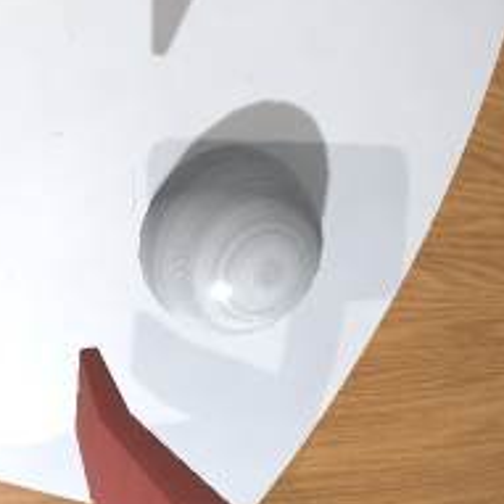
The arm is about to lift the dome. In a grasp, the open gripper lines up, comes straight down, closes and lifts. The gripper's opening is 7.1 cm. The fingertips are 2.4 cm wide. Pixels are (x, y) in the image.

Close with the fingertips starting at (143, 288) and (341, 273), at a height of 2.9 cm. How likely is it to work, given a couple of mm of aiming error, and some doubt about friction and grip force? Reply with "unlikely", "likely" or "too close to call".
unlikely
